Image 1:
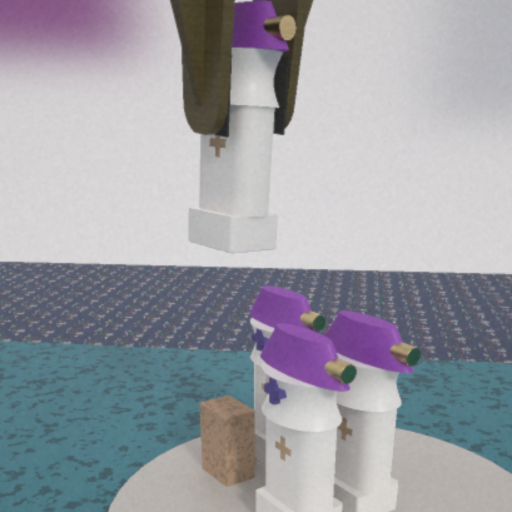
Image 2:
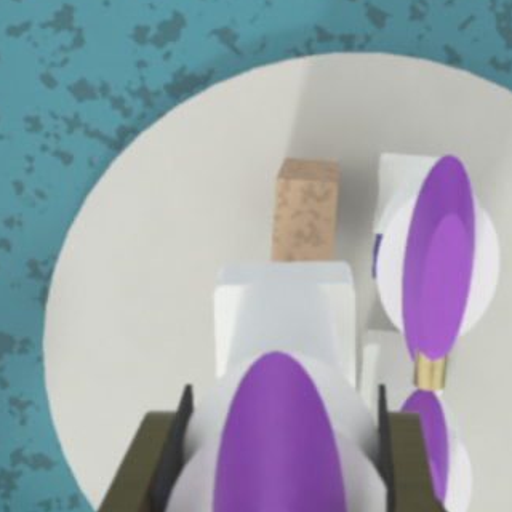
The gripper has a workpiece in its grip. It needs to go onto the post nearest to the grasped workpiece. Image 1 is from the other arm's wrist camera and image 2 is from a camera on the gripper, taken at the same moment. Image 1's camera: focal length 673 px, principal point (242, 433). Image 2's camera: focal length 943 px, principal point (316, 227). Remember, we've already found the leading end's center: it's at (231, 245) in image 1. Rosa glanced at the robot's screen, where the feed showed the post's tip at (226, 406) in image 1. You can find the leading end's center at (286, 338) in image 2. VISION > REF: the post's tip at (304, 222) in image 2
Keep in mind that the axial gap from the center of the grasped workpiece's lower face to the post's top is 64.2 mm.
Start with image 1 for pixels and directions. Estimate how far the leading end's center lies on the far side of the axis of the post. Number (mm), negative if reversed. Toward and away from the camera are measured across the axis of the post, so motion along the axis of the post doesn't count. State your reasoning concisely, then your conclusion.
Image 1: leading end at (231, 245), post at (226, 406)
Image 2: leading end at (286, 338), post at (304, 222)
Let g be the gap along the axis, d the offset away from image 1's camera, and s the offset to the right in image 1
s ≈ 2.9 mm
In image 1 it looks 57.4 mm out along the axis: 0.92 g + 0.39 d = 57.4
In image 2 it looks 19.0 mm out along the axis: 0.22 g - 0.88 d + 0.42 s = 19.0
Solving: g = 64.2 mm, d = -4.2 mm
So: -4.2
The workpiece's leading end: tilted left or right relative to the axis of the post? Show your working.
Leading end at (231, 245)
50 mm back along its center line: (237, 87)
If it were straight, that would be at (228, 87)
The difference has a component of 8.9 px right
At about 3.08 px/mm, that's 8.9 / 3.08 = 2.9 mm
Its tail end leans asin(2.9 / 50) = 3° that way, so its leading end points left
So: Left
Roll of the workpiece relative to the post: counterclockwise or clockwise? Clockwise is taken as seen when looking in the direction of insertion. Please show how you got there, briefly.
Across its leading end, its midline runs from (207, 247) to (253, 243)
Matched to the post, that would run from (206, 246) to (255, 243)
So it's rolled about 5° counterclockwise
So: Counterclockwise
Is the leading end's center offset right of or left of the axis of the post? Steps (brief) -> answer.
Leading end at (231, 245), post at (226, 406)
Gap along the axis ≈ 64.2 mm
Pushed straight on, it lands at (234, 410)
Its miss has a component of 7.3 px right
Scale that way ≈ 2.5 px/mm
Offset = 7.3 / 2.5 = 2.9 mm
So: Right
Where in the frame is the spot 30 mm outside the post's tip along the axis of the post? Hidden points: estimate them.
(225, 334)
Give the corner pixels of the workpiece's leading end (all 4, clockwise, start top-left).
(186, 241), (232, 237), (277, 249), (230, 253)
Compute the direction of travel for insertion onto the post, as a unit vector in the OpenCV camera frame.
[0.01, 0.90, 0.43]
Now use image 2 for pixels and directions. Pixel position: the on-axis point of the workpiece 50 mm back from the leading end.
(282, 503)
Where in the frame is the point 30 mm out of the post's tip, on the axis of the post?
(297, 255)
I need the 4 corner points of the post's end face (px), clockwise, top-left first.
(276, 178), (338, 183), (331, 266), (270, 261)
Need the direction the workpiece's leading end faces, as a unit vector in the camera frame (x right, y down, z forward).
[-0.02, -0.25, 0.97]
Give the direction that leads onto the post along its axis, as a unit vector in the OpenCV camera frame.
[0.03, -0.22, 0.97]
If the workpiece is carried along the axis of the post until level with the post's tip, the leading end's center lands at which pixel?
(303, 243)
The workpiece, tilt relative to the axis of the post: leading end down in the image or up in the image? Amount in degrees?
Up, 2°
